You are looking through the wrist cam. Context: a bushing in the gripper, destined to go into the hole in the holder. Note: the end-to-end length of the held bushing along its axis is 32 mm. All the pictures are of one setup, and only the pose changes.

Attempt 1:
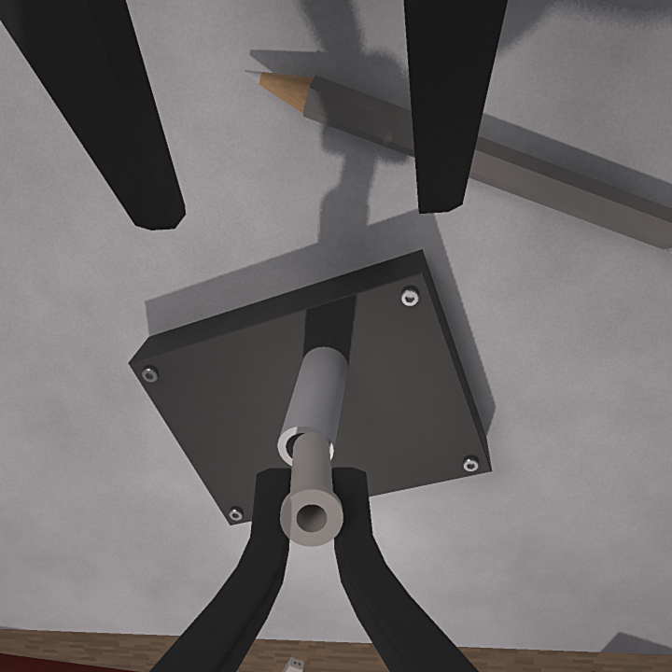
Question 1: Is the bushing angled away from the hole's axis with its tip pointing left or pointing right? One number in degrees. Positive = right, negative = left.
-5.1
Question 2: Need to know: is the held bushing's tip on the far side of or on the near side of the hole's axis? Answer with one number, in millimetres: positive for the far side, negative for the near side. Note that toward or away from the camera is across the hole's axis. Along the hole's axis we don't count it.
-1.6
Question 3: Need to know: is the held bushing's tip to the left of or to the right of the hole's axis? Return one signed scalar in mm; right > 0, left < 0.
1.4
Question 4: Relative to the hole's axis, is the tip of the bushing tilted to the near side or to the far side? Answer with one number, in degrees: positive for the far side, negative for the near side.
18.1
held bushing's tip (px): (311, 449)
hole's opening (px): (305, 448)

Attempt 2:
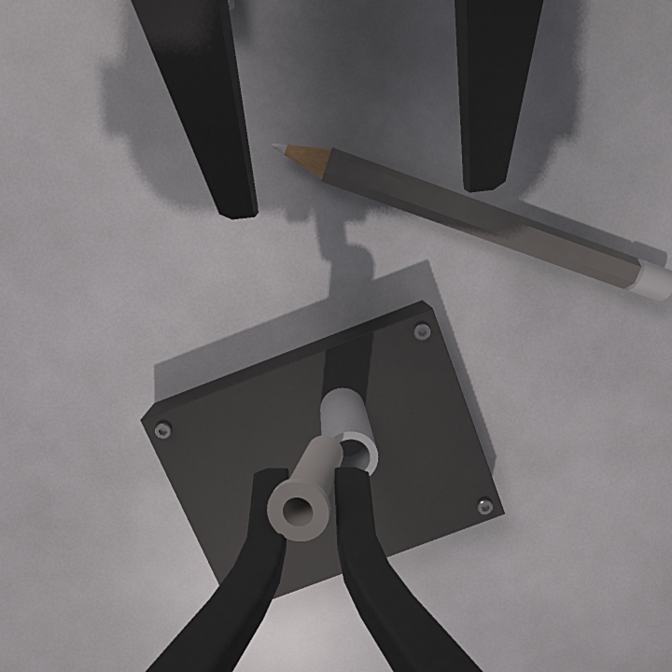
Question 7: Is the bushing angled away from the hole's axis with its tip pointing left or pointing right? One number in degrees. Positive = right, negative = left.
10.2
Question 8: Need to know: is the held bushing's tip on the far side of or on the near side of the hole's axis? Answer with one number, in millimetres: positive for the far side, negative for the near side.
-3.5
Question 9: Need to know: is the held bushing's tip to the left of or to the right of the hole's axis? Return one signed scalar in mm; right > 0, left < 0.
-6.0
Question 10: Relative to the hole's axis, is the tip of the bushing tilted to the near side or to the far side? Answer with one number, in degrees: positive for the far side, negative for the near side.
3.5
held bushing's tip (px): (325, 452)
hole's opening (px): (350, 457)

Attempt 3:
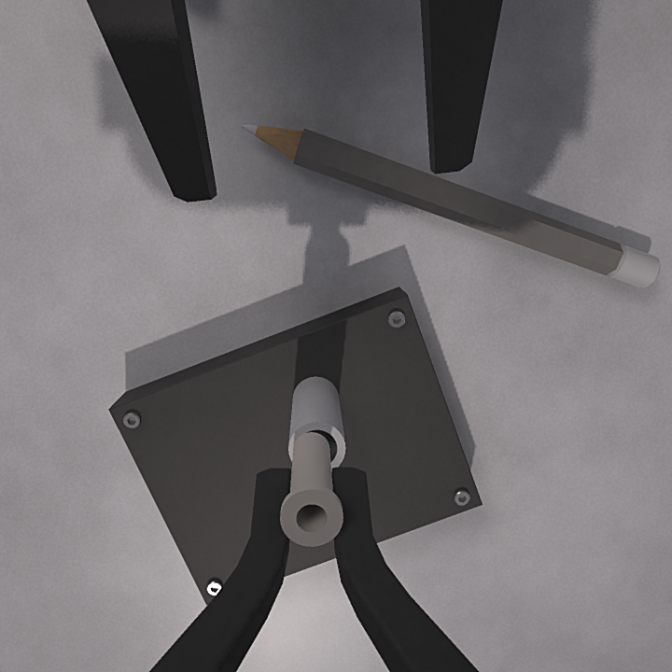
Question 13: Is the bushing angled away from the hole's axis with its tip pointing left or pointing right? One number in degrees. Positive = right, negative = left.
0.0
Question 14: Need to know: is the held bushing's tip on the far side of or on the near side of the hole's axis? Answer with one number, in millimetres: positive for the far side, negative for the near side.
0.0
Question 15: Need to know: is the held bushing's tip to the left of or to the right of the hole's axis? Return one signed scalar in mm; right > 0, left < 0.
-1.3
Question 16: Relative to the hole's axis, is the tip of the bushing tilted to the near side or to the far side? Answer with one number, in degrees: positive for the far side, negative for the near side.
0.0
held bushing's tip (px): (311, 449)
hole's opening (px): (317, 449)

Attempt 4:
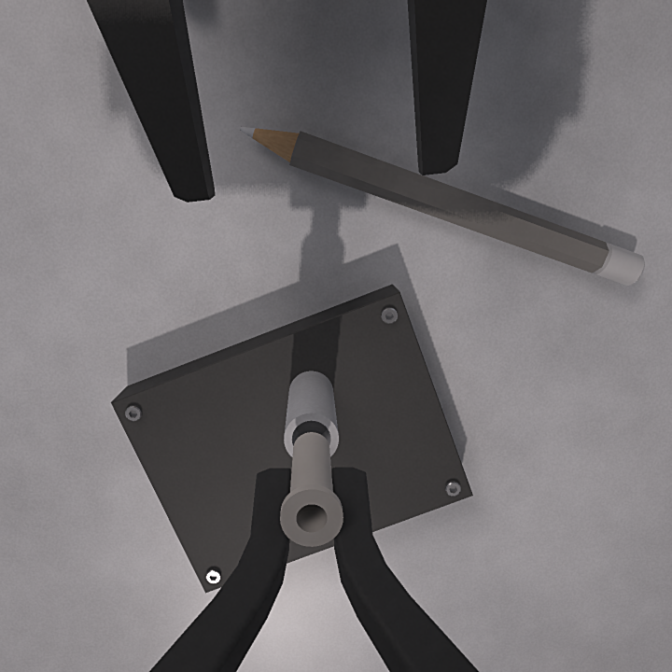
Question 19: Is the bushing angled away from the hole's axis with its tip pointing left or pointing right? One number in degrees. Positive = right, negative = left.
0.0
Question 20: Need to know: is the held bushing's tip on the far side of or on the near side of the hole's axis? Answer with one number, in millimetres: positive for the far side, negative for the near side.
0.0
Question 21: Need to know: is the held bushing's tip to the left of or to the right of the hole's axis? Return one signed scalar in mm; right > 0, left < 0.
0.0
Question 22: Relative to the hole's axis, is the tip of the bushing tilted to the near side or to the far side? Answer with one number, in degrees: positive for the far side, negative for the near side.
0.0
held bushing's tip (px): (311, 449)
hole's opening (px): (311, 439)

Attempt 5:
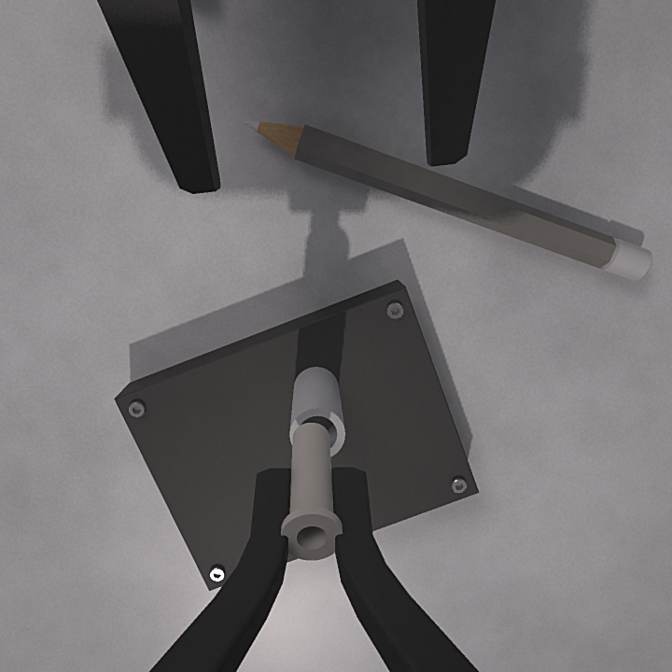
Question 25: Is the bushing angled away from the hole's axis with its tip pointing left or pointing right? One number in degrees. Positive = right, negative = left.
0.0
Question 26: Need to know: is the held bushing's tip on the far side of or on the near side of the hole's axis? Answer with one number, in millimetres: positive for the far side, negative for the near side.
-1.4
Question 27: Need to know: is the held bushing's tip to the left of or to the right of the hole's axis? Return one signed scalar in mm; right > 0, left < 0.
-1.5
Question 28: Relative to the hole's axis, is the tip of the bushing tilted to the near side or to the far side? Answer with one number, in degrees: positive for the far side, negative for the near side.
-13.5
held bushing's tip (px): (311, 437)
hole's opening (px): (317, 434)

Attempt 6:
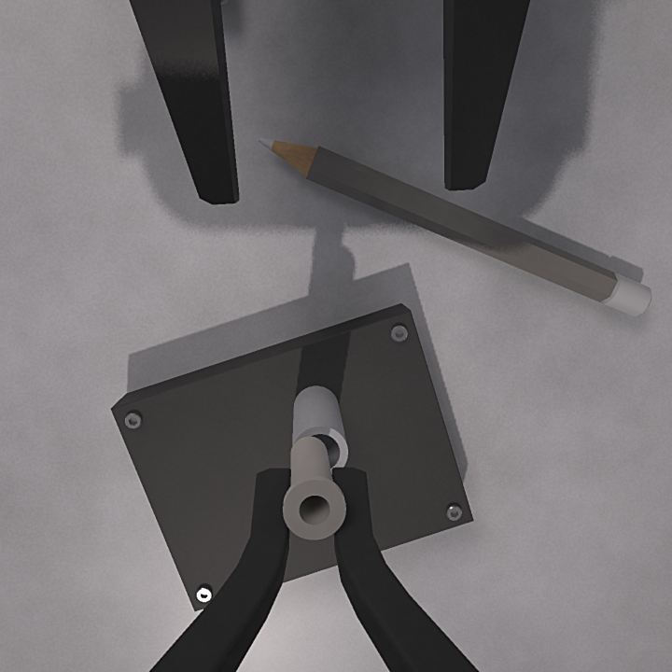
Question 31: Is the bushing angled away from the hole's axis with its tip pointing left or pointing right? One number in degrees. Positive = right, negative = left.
-1.2
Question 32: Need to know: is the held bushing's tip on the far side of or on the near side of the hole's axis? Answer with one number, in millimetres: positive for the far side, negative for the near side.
-1.0
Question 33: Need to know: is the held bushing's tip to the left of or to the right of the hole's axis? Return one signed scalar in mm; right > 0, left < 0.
-2.7
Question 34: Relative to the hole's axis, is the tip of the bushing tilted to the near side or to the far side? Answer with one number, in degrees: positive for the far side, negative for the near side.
2.6
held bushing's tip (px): (308, 454)
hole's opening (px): (320, 453)

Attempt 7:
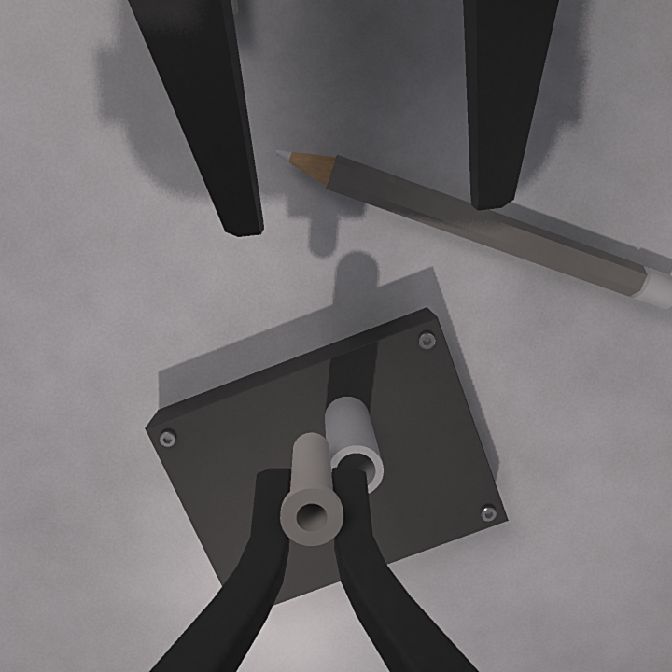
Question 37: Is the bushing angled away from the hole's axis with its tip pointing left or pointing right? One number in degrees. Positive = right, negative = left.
-0.1
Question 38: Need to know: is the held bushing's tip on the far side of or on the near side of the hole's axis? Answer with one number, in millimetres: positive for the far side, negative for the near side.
-7.8
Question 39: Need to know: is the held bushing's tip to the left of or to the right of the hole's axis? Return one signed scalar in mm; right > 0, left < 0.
-10.2
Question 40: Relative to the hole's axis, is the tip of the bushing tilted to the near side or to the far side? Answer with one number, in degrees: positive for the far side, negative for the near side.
0.5
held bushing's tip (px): (311, 449)
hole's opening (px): (355, 471)

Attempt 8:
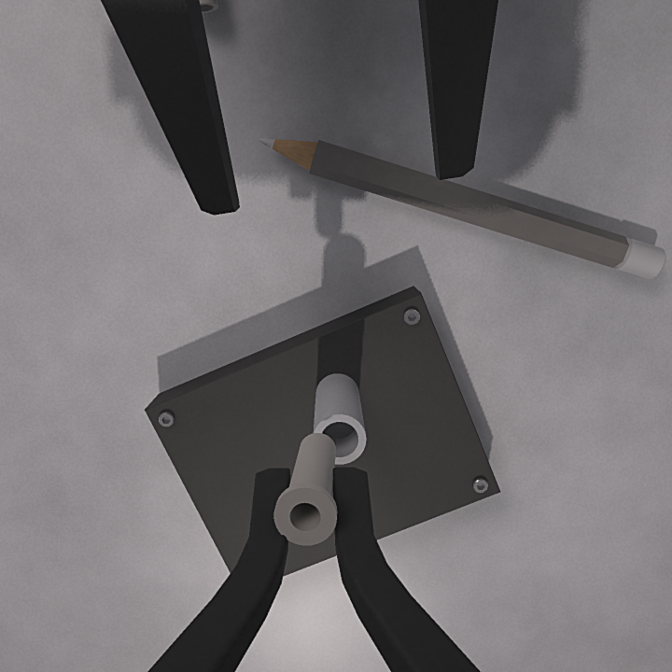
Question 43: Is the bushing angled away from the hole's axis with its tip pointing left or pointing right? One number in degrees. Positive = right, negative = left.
3.2
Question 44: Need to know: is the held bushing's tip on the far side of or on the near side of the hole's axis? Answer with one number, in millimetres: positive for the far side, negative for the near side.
-1.5
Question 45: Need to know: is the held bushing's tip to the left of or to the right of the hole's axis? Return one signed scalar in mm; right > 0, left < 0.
-5.3
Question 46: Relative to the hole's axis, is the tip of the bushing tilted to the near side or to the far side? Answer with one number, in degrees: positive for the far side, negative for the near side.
0.5
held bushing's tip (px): (317, 450)
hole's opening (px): (339, 439)
